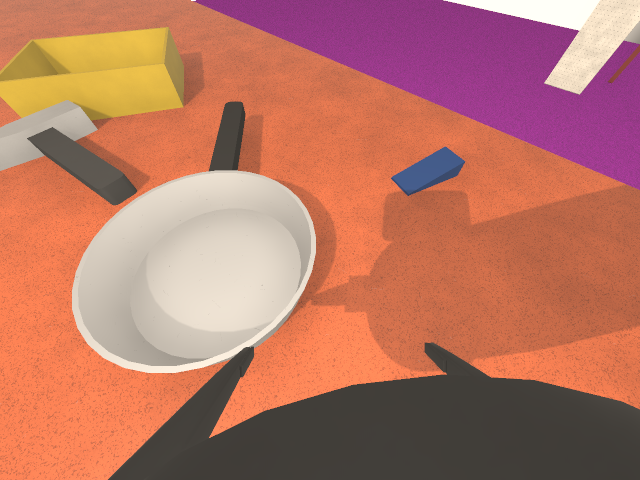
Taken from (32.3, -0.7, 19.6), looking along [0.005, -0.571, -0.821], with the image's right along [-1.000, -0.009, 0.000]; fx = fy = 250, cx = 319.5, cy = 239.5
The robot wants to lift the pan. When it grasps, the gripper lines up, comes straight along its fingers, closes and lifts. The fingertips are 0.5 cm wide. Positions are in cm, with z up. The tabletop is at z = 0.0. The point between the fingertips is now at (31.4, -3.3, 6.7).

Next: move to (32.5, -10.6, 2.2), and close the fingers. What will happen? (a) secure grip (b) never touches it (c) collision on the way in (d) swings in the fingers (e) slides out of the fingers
d

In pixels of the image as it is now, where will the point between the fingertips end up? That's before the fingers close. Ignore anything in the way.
(318, 262)

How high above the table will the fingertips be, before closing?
2.2 cm

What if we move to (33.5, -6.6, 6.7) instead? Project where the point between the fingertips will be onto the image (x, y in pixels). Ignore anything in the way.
(299, 285)

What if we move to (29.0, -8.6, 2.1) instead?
(364, 286)
